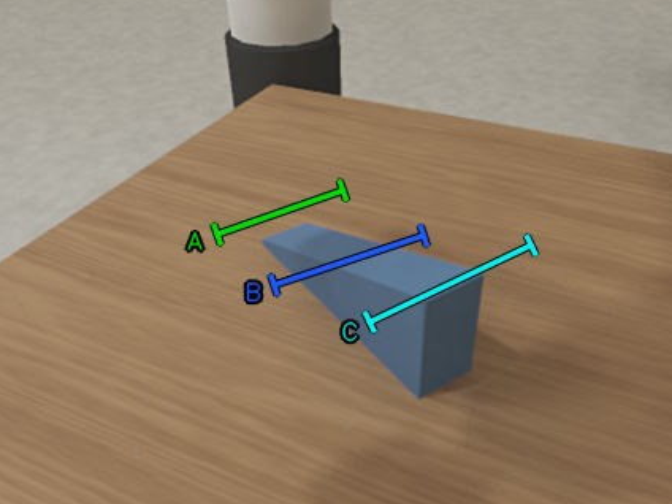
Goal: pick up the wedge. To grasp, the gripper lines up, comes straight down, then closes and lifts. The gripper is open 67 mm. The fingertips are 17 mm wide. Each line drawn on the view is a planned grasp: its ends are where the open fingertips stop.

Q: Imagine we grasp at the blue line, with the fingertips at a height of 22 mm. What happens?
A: It's held firmly, and lifts cleanly.
